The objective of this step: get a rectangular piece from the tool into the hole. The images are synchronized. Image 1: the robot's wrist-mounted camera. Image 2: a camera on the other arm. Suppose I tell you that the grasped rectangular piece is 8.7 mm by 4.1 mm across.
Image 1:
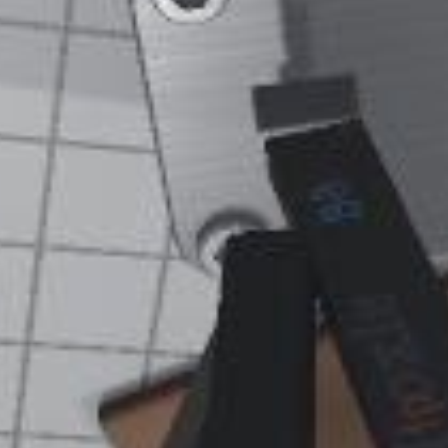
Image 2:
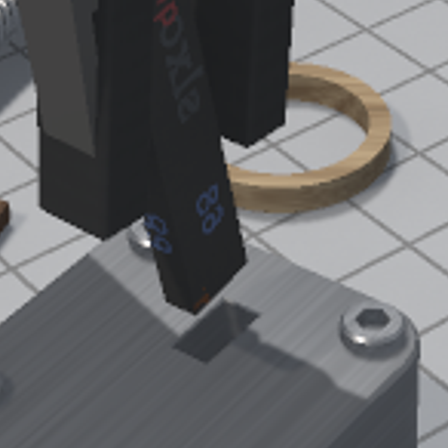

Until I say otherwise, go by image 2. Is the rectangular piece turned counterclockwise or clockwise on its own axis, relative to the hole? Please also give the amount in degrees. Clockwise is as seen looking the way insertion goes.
1° clockwise
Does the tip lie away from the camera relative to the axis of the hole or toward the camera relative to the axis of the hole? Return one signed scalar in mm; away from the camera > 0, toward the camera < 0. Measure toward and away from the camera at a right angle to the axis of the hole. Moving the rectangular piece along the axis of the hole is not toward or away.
0
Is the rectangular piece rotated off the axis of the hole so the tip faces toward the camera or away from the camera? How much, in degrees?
5° away
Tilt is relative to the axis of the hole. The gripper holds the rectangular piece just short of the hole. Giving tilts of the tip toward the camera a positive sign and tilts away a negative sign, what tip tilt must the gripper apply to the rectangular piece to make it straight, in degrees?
+5°
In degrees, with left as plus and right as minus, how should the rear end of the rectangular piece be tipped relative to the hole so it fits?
-8°
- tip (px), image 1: (314, 147)
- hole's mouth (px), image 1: (306, 103)
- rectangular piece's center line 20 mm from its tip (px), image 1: (378, 291)
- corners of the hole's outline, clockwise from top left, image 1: (252, 88), (354, 74), (359, 117), (258, 131)
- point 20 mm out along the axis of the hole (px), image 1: (327, 235)
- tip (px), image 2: (207, 282)
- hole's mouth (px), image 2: (215, 329)
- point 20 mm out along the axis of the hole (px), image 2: (208, 174)
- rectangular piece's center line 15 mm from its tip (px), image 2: (181, 174)
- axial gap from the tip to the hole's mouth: 6 mm
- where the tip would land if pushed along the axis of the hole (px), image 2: (209, 327)
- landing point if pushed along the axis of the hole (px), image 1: (308, 110)
